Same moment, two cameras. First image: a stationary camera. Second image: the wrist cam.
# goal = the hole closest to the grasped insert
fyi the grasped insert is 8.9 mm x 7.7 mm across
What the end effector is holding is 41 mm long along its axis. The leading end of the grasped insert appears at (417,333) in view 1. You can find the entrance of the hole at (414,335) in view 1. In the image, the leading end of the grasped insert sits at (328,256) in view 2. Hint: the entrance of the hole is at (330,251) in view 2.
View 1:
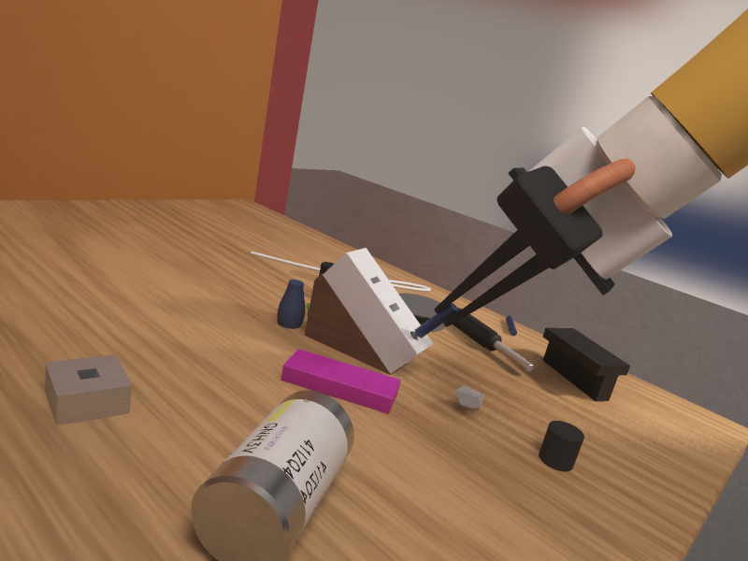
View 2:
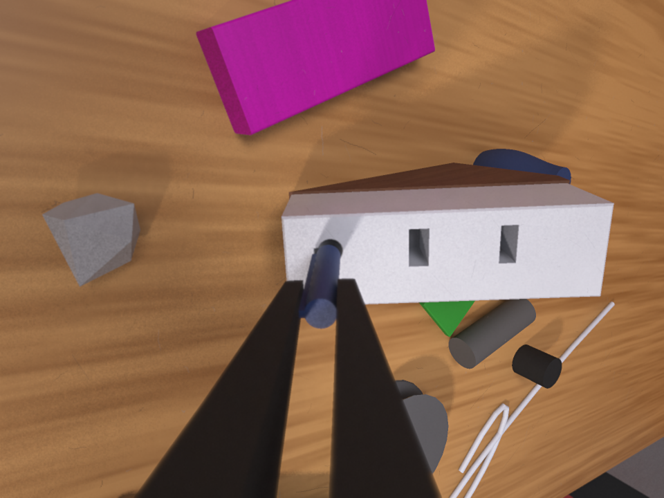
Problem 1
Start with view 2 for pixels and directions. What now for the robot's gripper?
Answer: It's lined up and straight, so push it straight in.
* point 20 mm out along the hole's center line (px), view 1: (431,322)
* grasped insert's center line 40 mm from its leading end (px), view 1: (453,308)
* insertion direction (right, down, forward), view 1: [-0.66, 0.56, 0.50]
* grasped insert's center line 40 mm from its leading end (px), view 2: (320,311)
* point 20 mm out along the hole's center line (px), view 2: (328,274)
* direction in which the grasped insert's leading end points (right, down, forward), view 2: [0.04, -0.31, 0.95]
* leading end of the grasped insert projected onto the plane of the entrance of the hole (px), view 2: (328,252)
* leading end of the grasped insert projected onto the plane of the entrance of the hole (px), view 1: (414,335)
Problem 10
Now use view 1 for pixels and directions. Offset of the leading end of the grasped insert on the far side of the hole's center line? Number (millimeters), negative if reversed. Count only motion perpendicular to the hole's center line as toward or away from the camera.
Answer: 0.4
